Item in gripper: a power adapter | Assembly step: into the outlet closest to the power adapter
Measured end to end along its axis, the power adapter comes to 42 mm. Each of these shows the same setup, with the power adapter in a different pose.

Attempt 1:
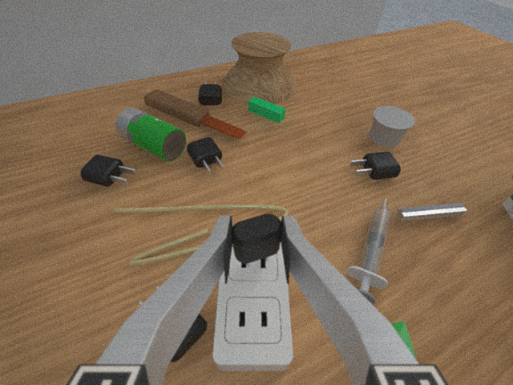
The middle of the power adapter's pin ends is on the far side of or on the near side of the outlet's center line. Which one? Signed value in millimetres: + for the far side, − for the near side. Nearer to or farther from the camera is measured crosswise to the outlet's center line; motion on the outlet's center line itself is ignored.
0.3
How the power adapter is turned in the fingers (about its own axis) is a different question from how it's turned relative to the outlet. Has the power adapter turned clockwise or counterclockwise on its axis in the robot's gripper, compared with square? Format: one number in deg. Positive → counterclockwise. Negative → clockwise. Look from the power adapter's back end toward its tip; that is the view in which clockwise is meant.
19
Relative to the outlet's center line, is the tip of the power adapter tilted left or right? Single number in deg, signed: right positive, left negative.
2
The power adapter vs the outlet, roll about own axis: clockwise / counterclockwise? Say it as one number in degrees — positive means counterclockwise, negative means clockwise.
19
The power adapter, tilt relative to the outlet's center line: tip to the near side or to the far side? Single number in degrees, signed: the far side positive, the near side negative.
2

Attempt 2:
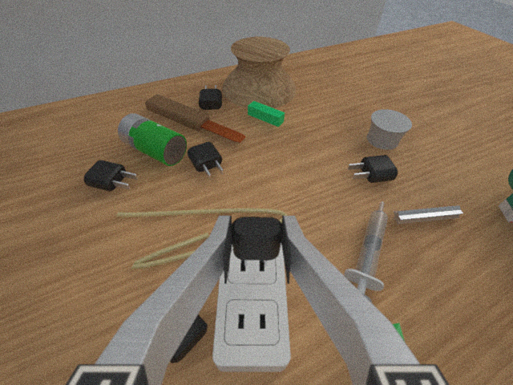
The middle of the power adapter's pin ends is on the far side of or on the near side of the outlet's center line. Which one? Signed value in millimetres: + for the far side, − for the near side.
-1.3
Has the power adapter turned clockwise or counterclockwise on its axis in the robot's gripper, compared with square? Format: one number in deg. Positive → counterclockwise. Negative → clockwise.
0
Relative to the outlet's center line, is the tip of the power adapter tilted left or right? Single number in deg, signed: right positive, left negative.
0
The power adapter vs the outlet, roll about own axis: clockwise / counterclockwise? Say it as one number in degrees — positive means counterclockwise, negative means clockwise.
0
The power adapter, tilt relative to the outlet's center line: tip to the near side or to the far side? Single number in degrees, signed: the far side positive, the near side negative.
0

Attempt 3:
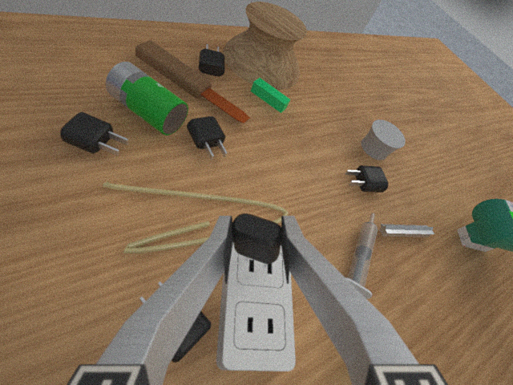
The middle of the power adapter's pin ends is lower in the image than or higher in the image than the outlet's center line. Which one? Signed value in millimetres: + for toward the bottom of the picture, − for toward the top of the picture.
-2.5
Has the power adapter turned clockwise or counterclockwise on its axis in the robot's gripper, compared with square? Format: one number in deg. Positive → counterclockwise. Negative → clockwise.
-21
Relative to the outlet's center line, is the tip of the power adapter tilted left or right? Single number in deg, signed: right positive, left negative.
17
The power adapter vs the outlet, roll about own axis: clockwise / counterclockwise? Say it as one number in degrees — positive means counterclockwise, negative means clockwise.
-21
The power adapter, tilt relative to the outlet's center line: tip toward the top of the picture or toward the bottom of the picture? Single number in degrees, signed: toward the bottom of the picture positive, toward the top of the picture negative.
6

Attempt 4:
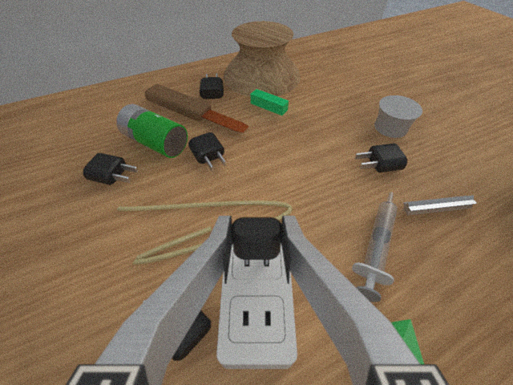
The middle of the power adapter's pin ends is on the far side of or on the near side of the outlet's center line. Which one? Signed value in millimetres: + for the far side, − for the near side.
0.0
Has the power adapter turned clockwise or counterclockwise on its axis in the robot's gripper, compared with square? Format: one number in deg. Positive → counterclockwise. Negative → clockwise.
0
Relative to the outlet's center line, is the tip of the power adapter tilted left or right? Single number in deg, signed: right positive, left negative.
0
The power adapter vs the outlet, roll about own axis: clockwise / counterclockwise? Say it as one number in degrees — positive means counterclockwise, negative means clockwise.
0
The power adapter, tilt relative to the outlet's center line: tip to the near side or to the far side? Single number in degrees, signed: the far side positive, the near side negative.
0

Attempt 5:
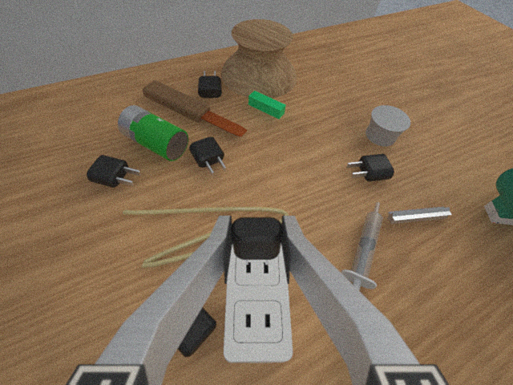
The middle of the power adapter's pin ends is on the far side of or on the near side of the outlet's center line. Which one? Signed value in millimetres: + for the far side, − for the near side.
-3.0
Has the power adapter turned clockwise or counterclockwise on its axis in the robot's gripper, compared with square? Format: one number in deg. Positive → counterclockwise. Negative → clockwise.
0
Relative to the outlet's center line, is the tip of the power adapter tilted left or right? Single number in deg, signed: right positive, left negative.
4
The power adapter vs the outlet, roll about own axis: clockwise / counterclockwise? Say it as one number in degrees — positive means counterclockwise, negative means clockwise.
-1
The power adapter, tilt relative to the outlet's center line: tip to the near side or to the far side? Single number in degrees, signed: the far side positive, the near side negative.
-4

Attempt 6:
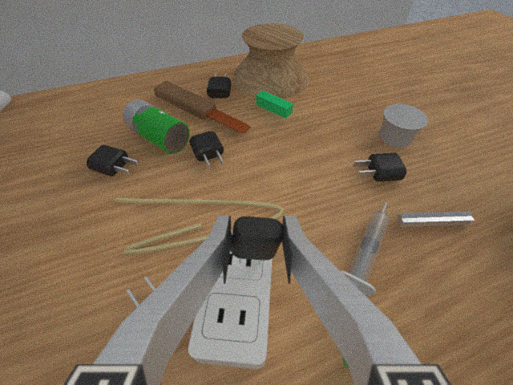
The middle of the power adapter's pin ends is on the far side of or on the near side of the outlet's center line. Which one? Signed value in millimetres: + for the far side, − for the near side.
-1.8
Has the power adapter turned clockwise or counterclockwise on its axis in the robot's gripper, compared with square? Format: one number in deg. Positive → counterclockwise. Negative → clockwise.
0
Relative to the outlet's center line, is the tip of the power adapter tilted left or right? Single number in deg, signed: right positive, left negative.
-9
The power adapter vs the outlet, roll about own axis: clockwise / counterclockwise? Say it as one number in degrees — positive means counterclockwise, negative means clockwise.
5
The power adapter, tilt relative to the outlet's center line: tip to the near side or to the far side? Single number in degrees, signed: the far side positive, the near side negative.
2

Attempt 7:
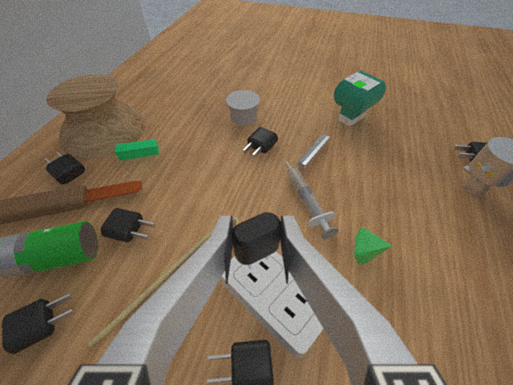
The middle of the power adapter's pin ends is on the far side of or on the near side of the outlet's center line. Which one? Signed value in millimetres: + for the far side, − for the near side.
-4.7
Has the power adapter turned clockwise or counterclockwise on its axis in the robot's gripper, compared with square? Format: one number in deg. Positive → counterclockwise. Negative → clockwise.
28
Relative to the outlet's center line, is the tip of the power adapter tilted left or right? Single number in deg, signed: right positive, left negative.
0
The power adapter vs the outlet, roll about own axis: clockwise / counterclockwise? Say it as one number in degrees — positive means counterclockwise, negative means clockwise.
-18
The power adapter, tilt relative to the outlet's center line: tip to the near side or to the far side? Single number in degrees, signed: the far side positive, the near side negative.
0

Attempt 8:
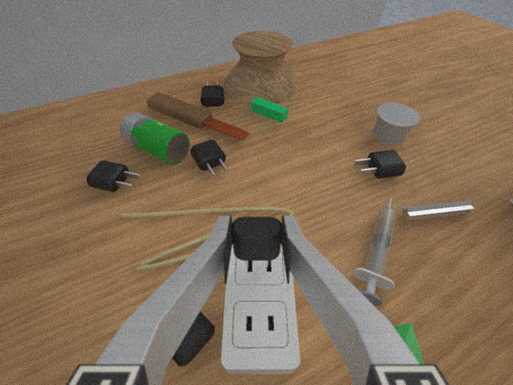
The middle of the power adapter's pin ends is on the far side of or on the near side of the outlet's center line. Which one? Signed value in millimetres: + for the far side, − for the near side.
-0.1
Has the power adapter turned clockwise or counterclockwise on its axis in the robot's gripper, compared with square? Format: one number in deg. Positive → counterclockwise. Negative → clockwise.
0
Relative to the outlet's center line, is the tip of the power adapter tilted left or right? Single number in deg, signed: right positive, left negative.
0
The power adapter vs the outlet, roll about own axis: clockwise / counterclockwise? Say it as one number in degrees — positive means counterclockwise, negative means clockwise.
0
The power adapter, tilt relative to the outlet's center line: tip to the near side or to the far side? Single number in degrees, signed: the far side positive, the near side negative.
-2
